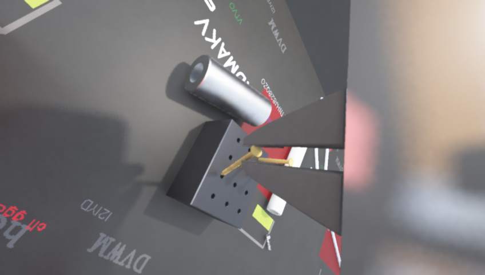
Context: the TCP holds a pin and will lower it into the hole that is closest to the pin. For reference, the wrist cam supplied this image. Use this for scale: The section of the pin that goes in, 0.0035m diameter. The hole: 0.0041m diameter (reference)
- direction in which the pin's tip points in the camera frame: [-0.47, 0.40, 0.79]
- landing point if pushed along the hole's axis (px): (219, 174)
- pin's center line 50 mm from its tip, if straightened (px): (271, 183)

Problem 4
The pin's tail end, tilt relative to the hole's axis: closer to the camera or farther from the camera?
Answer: closer

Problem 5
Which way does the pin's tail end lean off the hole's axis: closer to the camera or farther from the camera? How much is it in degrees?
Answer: closer, 21 degrees
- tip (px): (221, 174)
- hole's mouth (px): (222, 176)
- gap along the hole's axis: 2.2 mm

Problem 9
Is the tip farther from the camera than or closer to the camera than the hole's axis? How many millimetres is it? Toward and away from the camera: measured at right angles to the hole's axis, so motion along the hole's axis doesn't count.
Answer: closer, 3.2 mm

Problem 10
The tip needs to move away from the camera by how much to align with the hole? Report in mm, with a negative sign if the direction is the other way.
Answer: 3.2

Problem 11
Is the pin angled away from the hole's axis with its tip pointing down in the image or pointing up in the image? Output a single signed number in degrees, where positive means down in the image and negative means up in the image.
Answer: 19

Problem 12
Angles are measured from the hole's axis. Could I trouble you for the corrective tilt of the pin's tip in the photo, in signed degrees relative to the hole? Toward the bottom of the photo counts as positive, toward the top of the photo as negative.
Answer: -19°
